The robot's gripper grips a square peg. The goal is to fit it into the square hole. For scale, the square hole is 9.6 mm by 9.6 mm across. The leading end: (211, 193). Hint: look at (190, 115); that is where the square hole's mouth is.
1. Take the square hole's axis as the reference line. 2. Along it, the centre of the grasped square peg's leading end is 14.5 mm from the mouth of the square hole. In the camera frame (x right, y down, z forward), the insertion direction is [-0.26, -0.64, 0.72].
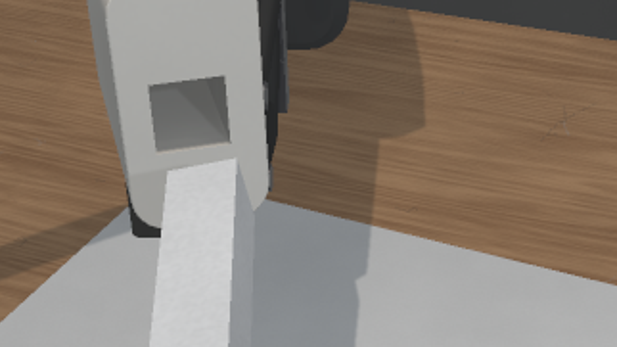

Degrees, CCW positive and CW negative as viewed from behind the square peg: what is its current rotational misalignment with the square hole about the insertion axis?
11°
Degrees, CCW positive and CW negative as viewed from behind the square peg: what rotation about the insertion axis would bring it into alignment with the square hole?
-11°
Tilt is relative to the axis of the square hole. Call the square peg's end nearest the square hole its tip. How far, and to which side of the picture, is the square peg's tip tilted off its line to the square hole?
13° to the right
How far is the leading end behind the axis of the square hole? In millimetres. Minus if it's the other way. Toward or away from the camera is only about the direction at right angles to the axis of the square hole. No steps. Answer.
2.6
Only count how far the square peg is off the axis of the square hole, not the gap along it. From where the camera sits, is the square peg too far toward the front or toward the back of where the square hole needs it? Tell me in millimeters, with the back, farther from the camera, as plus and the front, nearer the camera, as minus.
+2.6 mm
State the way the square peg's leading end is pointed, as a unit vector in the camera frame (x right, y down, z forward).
[-0.05, -0.71, 0.70]
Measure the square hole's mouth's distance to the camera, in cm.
18.7 cm
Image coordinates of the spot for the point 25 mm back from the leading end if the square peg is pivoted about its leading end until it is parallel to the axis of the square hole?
(253, 313)
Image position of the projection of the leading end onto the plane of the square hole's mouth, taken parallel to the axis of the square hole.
(191, 135)
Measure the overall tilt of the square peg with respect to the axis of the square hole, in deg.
13 degrees
